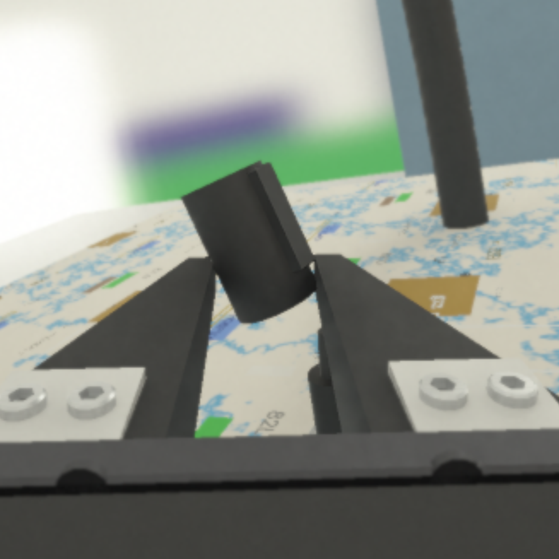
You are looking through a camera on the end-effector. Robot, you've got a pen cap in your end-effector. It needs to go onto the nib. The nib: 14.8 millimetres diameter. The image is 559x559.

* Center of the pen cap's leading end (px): (278, 303)
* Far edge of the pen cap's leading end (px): (279, 292)
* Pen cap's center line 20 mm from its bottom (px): (240, 220)
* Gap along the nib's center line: 11 mm
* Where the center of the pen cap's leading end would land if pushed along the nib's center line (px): (288, 350)

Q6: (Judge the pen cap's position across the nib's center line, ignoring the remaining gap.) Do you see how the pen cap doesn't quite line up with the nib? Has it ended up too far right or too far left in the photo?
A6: It's ended up too far left.

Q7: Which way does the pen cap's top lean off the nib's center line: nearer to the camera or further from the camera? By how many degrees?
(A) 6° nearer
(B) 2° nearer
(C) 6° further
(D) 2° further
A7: C

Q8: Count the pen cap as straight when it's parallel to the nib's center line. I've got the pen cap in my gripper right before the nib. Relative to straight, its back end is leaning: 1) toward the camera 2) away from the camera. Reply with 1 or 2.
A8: 2

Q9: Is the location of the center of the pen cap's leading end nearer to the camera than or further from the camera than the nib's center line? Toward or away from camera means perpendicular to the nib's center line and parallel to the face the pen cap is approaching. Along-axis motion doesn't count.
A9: Nearer

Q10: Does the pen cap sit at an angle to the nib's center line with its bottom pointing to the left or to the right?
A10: Right

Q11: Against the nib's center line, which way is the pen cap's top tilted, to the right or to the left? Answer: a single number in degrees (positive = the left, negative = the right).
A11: 13
